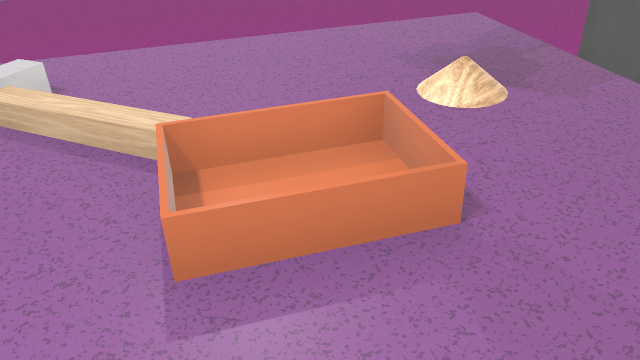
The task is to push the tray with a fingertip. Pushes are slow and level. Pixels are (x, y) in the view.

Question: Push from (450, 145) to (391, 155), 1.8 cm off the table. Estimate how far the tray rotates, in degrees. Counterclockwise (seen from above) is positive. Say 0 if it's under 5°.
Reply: 0
